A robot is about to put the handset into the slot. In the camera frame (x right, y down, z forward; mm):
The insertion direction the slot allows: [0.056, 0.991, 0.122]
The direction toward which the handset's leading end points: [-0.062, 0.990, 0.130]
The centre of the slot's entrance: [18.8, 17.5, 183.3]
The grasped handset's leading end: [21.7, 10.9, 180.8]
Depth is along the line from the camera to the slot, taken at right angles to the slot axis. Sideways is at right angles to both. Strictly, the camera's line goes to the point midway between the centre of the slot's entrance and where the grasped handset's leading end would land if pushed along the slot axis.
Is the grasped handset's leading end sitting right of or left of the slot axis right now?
right
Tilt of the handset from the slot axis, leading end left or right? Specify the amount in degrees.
left, 7°
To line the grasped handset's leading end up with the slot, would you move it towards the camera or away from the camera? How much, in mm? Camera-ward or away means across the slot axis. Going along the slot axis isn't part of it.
away, 1.3 mm
